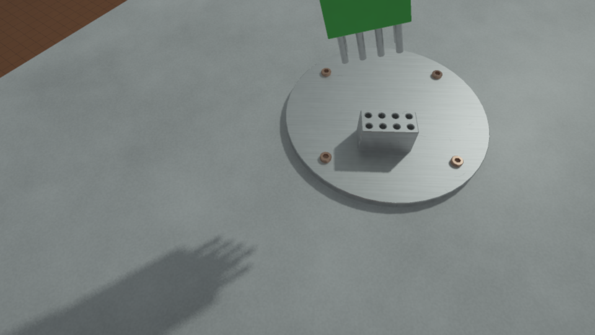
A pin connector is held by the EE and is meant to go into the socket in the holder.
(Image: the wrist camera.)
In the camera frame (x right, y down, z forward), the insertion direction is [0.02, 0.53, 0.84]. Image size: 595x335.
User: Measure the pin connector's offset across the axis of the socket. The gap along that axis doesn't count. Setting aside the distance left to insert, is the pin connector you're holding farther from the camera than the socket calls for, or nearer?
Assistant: Nearer

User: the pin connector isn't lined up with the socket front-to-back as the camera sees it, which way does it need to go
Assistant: back, away from the camera

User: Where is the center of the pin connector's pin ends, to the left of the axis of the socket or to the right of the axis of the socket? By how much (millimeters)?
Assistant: Left, 11.0 mm

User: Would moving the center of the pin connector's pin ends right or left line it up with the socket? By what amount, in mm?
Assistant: Right, 11.0 mm

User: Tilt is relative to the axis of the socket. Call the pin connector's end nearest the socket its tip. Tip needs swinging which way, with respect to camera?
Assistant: Away from the camera.

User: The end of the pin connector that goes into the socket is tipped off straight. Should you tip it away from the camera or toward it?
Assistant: away

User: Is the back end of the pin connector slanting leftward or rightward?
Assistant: It slants leftward.

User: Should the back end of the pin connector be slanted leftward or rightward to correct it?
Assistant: It should be slanted rightward.
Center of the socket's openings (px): (389, 120)
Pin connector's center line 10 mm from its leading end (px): (367, 19)
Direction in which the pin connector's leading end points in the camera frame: [0.26, 0.63, 0.73]

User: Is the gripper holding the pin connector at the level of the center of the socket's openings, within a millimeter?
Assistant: No
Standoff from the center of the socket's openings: 34.3 mm
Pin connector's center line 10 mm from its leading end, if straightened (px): (377, 21)
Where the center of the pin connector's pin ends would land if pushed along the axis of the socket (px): (356, 126)
